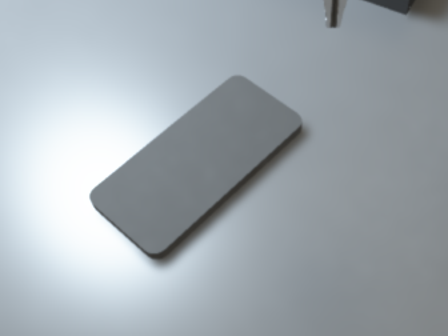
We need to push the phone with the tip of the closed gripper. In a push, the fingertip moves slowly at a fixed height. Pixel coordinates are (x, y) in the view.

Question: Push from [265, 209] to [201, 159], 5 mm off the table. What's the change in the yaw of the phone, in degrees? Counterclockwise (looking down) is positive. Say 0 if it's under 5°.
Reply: 0
